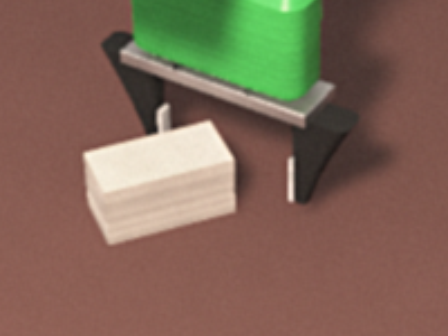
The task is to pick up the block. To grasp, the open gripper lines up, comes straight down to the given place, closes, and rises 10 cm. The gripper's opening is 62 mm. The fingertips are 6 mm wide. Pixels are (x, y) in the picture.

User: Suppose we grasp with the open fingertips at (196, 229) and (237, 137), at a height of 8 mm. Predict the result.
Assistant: A finger catches its edge, and pushes it aside.
